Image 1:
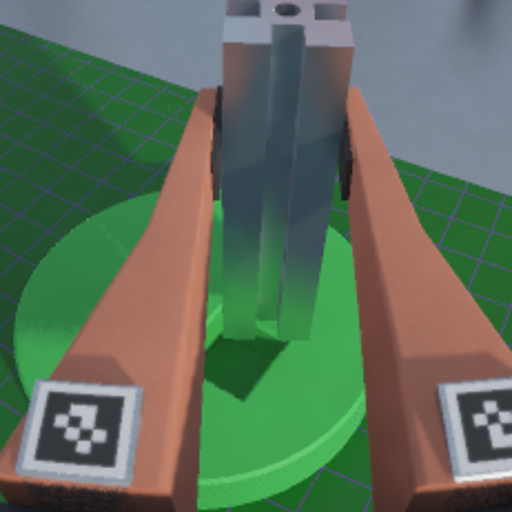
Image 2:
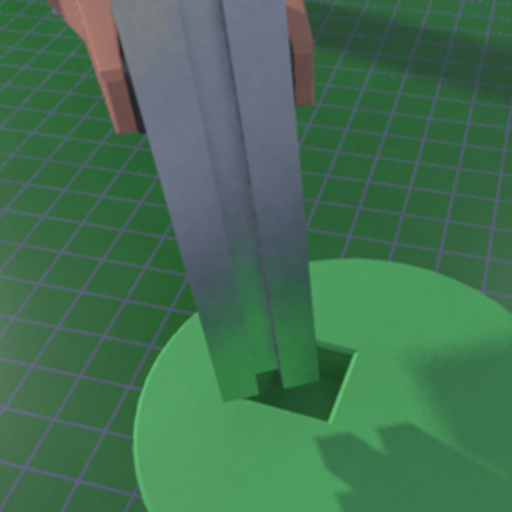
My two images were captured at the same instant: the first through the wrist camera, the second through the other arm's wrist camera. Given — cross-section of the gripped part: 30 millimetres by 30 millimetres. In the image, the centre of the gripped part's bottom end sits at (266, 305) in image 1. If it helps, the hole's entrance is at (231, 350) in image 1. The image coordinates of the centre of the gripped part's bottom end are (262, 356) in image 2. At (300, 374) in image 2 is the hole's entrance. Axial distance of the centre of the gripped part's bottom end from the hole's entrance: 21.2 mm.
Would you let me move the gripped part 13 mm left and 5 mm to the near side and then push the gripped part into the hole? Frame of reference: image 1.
Not yet. Swing the gripped part's back end 2° left and 3° to the far side, pivoting on its tip. Twist it 32° clockwise, as seen from its back end. Then make that move, and push it straight in.
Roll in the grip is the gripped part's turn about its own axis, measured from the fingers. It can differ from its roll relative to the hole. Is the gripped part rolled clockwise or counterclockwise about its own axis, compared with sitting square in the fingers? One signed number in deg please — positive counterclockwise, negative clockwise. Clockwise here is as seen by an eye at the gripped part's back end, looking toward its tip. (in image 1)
0
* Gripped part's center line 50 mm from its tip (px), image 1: (273, 213)
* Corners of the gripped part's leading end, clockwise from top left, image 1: (226, 271), (306, 273), (308, 340), (223, 338)
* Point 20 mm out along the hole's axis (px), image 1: (229, 319)
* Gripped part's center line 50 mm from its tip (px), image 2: (238, 228)
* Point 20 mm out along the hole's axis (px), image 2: (298, 336)
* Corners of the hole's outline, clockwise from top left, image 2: (274, 332), (353, 352), (328, 419), (243, 396)
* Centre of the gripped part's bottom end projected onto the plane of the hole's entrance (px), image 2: (267, 395)
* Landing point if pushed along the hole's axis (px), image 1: (266, 338)
